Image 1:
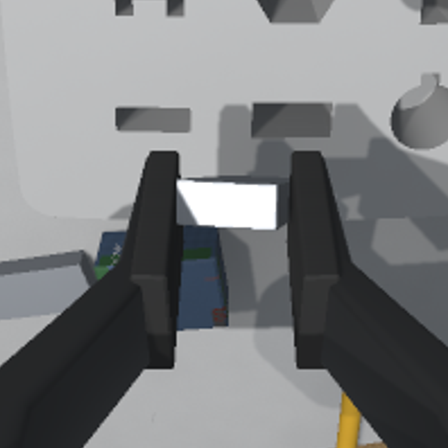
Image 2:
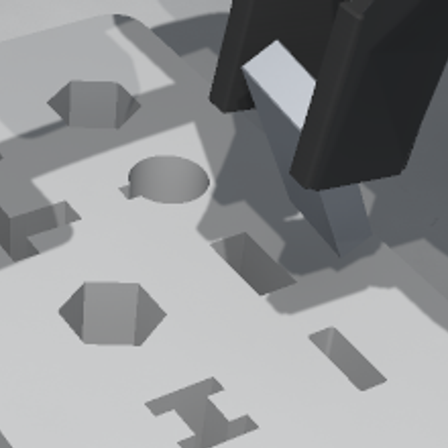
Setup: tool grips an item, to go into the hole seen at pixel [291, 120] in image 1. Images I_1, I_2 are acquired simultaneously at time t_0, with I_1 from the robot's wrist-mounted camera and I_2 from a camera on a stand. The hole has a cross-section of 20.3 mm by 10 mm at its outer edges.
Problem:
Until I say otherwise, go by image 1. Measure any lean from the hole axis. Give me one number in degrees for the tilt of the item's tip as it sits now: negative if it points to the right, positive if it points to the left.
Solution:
-6.9°
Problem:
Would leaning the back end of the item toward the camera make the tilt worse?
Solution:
Yes
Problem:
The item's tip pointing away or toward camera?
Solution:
away
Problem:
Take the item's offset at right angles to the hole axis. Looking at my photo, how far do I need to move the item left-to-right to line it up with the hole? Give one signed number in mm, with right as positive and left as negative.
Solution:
+8.3 mm
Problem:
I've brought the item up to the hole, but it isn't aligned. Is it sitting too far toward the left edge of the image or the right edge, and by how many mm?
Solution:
The left edge, 8.3 mm
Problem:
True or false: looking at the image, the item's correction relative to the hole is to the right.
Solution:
True
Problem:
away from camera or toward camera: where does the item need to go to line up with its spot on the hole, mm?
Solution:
toward camera, 13.8 mm
